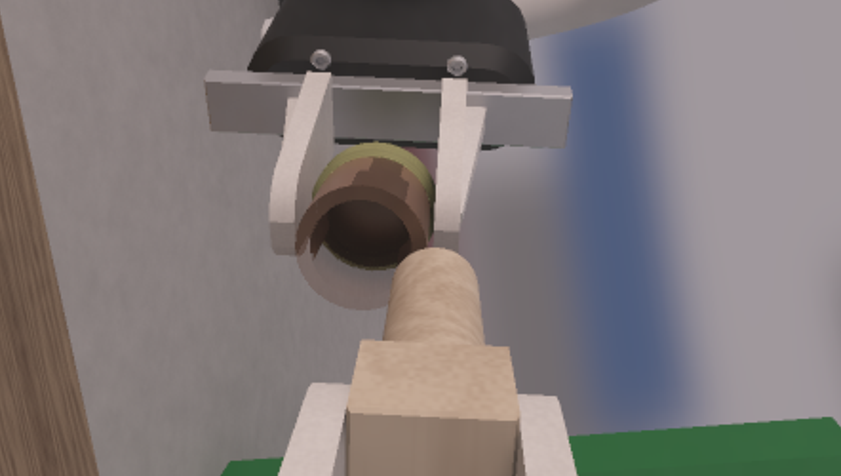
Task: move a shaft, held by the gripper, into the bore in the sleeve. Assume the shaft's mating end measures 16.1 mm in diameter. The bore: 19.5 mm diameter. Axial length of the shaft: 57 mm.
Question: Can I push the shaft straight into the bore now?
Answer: Not yet. Shift the shaft 15.0 mm to the left and 3.2 mm nearer to the camera. Then slide it straight in.
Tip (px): (434, 288)
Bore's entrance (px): (360, 248)
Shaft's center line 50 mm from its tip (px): (430, 454)
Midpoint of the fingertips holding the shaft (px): (431, 424)
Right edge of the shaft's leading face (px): (477, 296)
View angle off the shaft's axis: 23.3 degrees
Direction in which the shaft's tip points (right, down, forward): [0.02, -0.21, 0.98]
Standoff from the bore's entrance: 4.7 mm
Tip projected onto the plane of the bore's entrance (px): (435, 278)
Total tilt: 0.9 degrees
